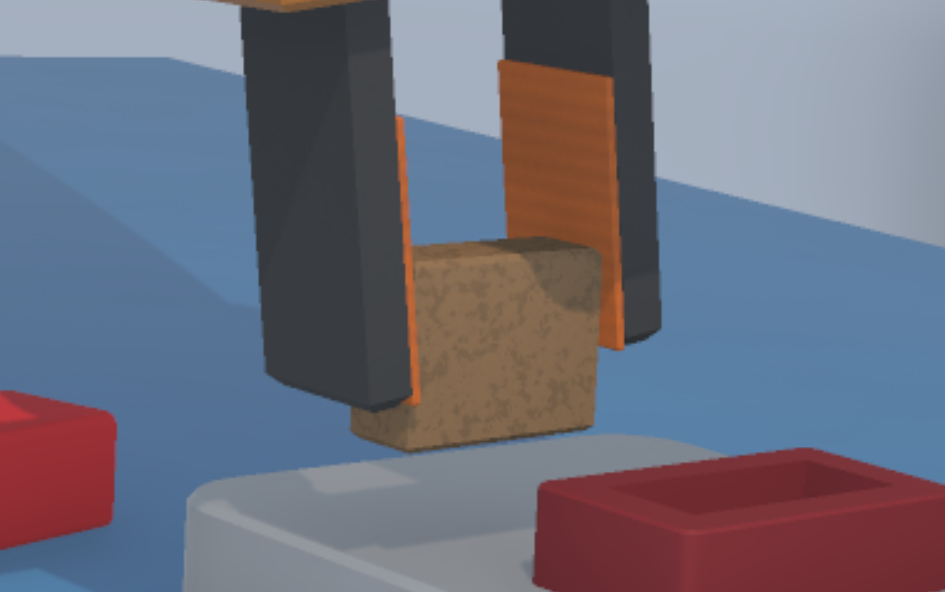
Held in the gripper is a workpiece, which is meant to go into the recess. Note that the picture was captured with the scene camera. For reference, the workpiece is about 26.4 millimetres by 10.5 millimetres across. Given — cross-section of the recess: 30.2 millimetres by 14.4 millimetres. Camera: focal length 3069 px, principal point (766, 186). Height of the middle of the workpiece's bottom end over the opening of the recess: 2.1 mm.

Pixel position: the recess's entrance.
(753, 486)
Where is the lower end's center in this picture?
(473, 434)
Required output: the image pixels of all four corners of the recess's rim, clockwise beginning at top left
(605, 487), (806, 459), (896, 485), (694, 515)
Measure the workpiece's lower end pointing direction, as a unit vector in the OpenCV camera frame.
[-0.06, 0.99, 0.13]
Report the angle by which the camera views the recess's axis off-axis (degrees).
77°
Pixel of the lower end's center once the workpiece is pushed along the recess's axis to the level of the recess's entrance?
(472, 452)
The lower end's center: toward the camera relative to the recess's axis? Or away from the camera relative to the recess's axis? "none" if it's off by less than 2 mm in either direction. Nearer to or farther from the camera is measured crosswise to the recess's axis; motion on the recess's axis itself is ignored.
away
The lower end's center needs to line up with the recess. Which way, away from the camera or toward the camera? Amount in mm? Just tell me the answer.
toward, 9.4 mm
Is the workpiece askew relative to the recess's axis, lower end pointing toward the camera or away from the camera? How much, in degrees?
0°
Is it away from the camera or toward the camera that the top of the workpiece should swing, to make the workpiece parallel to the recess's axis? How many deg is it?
0°
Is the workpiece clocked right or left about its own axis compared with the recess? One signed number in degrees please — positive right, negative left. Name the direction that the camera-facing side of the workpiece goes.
0
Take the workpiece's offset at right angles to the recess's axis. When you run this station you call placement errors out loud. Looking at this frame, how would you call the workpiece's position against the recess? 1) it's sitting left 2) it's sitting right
1
